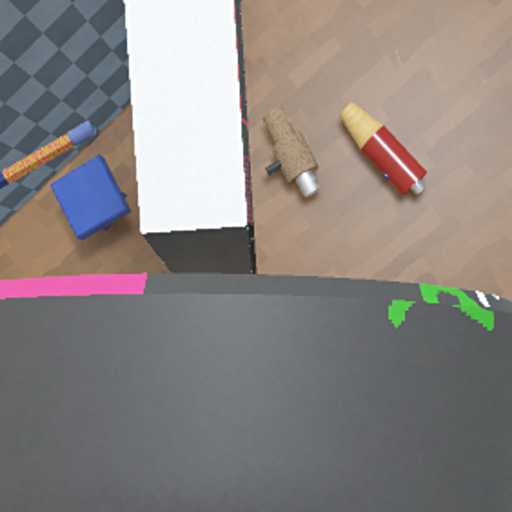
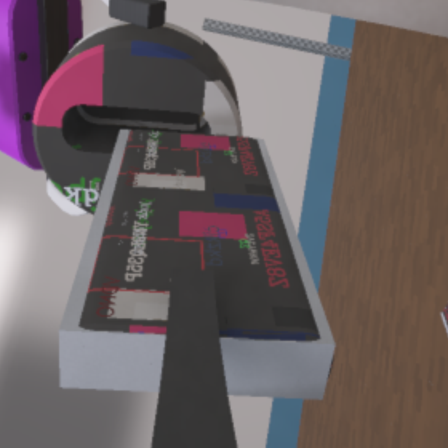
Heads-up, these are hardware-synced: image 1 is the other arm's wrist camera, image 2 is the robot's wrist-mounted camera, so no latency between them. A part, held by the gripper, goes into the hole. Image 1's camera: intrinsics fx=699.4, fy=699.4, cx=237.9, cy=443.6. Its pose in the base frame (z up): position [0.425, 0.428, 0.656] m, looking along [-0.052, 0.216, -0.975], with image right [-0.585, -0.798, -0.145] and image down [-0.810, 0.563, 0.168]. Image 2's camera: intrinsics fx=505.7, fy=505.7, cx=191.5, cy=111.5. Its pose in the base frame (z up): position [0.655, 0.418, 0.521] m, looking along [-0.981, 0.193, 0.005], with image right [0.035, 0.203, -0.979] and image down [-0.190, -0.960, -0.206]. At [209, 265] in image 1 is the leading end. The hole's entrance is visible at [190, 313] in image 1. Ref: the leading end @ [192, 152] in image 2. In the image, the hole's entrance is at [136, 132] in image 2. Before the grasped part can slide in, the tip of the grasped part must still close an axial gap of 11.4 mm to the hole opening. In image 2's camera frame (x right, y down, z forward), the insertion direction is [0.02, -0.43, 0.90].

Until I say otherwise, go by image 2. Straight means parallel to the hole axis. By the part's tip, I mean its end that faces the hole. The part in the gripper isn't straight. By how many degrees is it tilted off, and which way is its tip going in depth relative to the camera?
4°, tip away from the camera
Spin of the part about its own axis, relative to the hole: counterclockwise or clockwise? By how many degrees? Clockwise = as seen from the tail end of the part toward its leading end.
0 degrees
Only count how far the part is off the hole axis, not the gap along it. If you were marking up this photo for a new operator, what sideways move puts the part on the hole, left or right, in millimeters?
Left, 24.2 mm
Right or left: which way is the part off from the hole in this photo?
It's off to the right.
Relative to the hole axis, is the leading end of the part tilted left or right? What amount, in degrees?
left, 1 degree
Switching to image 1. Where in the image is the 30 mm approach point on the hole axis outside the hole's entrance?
[191, 119]
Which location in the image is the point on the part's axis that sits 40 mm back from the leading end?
[195, 51]
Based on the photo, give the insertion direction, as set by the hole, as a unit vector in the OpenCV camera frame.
[-0.01, 1.00, 0.09]
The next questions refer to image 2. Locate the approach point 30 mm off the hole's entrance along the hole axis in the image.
[127, 169]
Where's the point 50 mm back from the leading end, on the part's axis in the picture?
[193, 220]
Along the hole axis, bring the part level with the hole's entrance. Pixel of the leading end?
[192, 139]
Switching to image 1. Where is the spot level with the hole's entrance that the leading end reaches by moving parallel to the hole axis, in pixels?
[208, 324]
